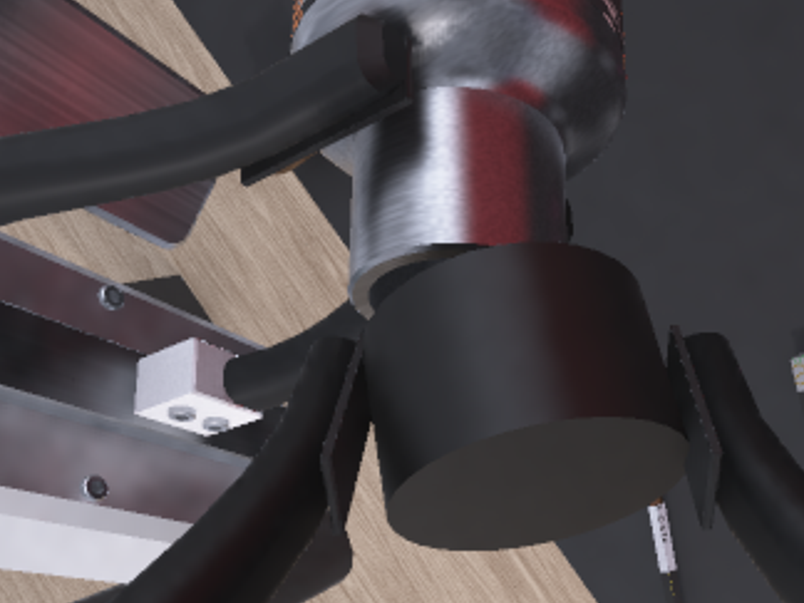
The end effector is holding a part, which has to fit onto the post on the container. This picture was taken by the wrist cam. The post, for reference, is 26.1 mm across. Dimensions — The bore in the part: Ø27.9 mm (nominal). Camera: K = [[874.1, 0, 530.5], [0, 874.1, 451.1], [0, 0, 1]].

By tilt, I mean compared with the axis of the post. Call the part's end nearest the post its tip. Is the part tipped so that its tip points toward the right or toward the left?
Its tip points toward the left.

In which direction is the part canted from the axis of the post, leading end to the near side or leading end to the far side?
far side

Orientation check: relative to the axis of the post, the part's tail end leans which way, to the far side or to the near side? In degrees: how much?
9.5° to the near side

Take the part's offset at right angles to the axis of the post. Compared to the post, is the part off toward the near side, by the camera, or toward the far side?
Toward the near side, 4.7 mm.

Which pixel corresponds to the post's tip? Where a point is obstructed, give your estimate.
(459, 302)

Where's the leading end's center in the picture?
(504, 333)

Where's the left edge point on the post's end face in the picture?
(353, 301)

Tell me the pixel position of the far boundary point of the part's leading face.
(505, 401)

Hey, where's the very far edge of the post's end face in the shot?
(461, 343)

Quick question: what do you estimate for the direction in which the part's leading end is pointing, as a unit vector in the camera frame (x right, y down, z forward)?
[-0.20, -0.89, 0.42]

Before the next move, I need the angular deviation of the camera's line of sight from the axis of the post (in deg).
64.1

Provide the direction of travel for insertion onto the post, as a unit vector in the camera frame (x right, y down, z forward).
[-0.02, -0.96, 0.28]

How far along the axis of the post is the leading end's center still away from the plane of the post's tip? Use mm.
6.1 mm

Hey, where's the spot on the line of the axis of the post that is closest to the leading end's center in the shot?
(459, 349)

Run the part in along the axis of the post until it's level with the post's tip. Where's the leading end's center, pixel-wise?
(504, 284)
